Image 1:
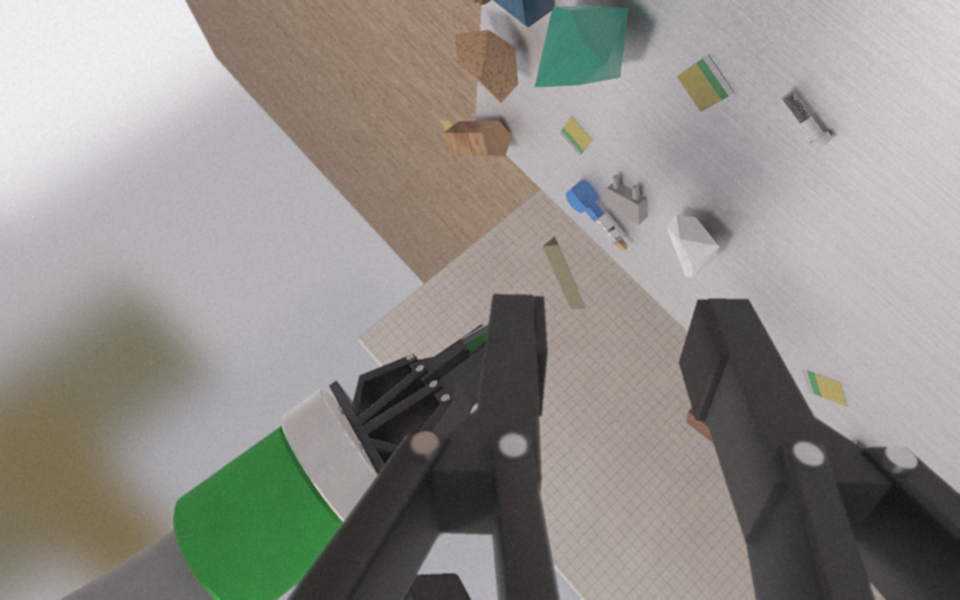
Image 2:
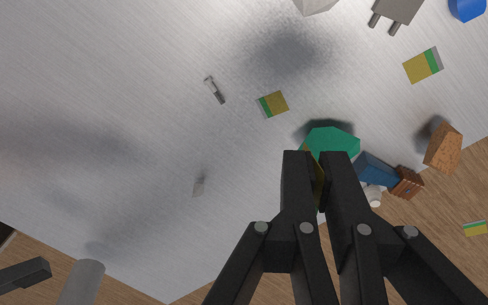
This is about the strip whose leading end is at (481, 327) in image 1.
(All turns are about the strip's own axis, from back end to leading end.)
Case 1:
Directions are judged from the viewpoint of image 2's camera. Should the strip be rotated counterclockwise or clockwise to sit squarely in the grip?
clockwise

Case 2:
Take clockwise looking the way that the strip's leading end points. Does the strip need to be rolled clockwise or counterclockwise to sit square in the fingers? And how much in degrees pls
clockwise, 14.8°

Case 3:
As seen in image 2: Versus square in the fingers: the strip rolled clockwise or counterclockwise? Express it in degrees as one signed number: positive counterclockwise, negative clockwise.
14.8

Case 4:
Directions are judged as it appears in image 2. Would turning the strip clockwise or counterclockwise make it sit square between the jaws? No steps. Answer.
clockwise
